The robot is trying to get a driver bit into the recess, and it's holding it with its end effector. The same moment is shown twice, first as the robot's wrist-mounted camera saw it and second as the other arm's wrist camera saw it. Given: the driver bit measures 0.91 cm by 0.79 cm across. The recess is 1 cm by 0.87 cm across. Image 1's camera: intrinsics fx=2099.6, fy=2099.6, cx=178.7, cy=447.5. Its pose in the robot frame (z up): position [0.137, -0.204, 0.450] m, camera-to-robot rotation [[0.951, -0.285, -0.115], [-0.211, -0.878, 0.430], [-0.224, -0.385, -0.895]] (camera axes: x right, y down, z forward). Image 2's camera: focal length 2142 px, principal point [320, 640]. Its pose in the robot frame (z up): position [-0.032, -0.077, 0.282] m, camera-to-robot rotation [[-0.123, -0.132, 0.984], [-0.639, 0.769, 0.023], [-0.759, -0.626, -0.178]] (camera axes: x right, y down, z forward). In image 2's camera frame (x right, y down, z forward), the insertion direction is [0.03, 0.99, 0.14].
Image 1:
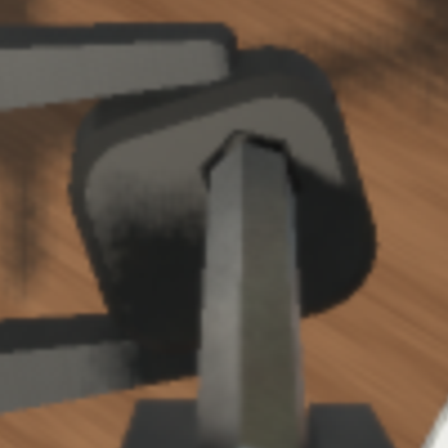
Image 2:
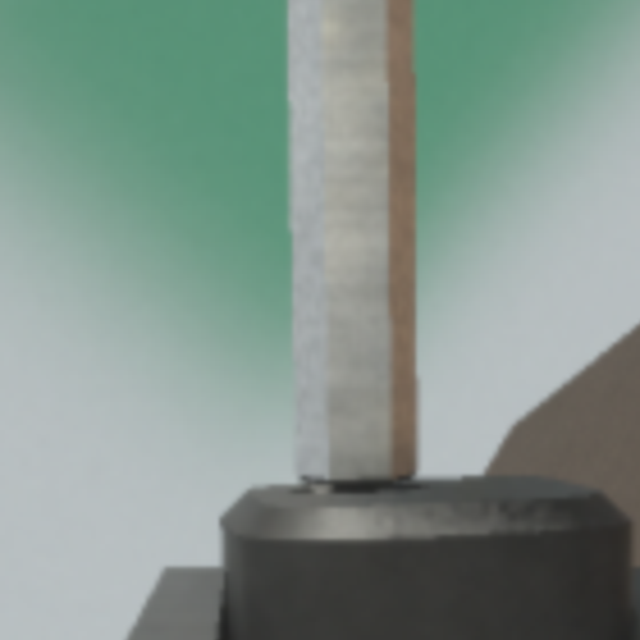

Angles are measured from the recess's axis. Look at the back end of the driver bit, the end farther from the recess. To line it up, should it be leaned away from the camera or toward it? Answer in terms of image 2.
Away
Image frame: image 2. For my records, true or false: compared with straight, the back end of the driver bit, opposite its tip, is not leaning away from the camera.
True
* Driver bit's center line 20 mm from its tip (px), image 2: [353, 207]
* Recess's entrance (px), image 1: [250, 178]
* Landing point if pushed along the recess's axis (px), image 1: [251, 179]
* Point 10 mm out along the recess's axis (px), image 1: [254, 205]
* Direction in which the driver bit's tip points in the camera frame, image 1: [0.03, -0.42, 0.91]
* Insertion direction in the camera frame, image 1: [-0.01, -0.39, 0.92]
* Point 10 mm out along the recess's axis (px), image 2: [351, 354]
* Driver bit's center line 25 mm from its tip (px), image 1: [251, 259]
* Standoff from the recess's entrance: 0.001 m
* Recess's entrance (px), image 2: [355, 488]
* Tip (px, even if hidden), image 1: [251, 181]
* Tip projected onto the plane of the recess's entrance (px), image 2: [357, 488]
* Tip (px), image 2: [356, 480]
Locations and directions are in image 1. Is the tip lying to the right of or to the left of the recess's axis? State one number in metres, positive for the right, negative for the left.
0.000
